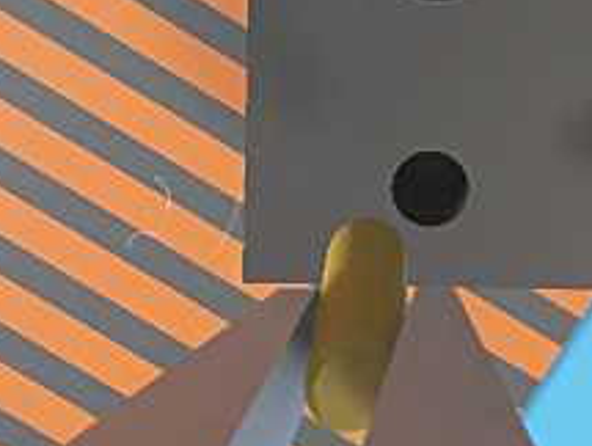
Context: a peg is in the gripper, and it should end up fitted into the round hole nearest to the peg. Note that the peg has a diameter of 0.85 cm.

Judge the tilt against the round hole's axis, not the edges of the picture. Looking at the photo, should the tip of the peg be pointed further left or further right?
It should be pointed further right.

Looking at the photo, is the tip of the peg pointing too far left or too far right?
It's pointing too far left.

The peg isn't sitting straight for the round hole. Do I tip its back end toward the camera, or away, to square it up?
Away

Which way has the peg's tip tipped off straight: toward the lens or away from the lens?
Away from the lens, by 5°.

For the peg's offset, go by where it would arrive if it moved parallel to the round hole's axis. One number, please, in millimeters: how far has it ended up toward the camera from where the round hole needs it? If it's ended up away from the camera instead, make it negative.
-2 mm

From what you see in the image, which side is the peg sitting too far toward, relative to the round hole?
The left

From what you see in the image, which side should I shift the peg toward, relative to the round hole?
The right
